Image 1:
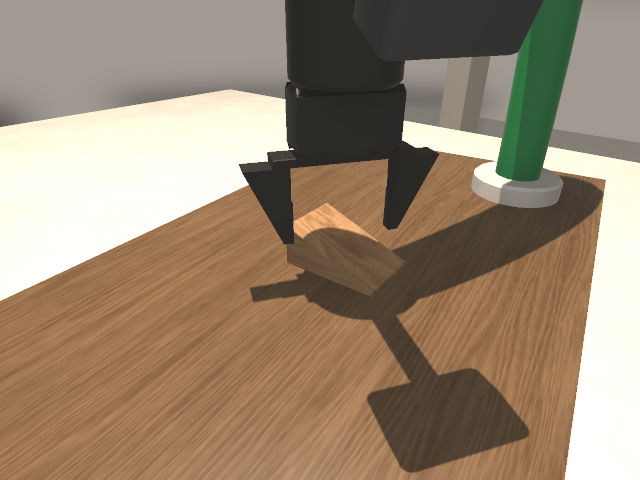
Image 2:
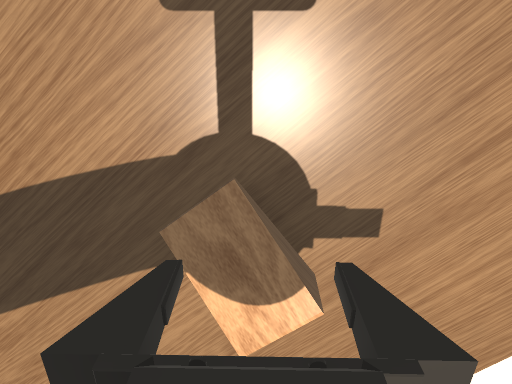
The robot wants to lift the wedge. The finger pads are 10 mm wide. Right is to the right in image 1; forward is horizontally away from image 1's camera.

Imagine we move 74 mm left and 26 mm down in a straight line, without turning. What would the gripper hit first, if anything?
The wedge
